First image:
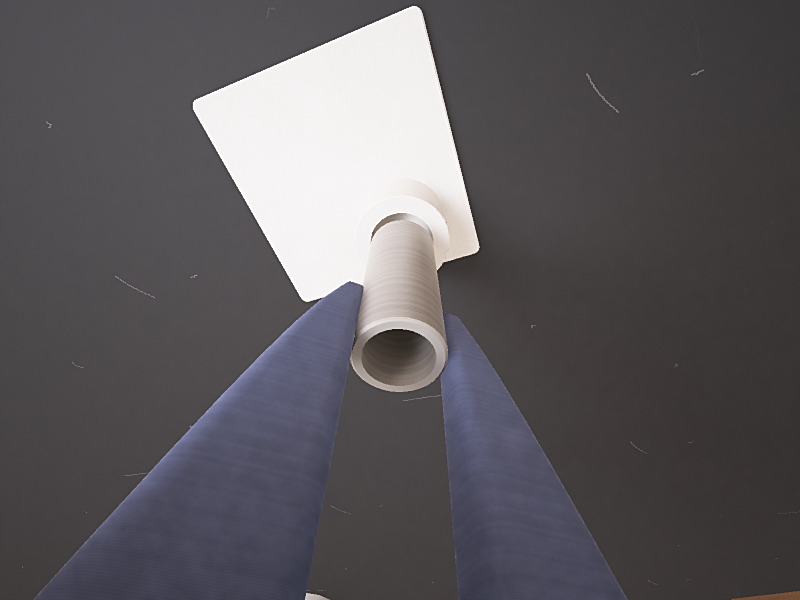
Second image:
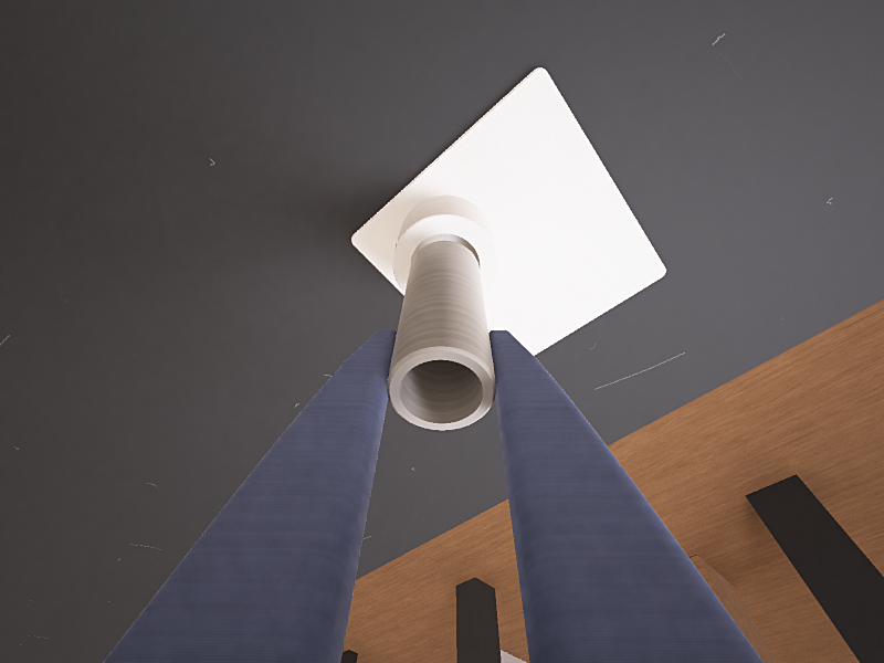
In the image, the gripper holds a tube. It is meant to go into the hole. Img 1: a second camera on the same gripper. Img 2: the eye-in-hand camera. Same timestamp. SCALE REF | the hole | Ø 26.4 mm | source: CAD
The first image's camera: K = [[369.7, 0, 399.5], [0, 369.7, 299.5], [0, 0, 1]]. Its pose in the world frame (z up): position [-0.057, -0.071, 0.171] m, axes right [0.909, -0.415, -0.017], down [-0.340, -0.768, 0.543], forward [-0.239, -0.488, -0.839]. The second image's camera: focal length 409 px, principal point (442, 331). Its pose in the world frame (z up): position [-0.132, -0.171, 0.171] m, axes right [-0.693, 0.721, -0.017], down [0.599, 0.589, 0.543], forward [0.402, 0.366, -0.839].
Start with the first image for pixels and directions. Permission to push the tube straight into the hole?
Yes. It's lined up and straight, so guide it straight in.
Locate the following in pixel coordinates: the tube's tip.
(401, 250)
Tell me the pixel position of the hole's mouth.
(402, 243)
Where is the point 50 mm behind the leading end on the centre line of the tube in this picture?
(399, 324)
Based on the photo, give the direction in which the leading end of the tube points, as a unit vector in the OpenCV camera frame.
[0.02, -0.54, 0.84]
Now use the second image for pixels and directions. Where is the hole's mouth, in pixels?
(445, 267)
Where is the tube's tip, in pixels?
(444, 274)
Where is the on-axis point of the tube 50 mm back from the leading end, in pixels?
(442, 355)
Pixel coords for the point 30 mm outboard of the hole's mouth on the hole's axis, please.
(444, 306)
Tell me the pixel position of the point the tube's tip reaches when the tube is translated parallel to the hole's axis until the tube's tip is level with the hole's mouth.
(444, 266)
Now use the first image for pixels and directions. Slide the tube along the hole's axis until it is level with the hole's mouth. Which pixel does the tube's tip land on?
(402, 243)
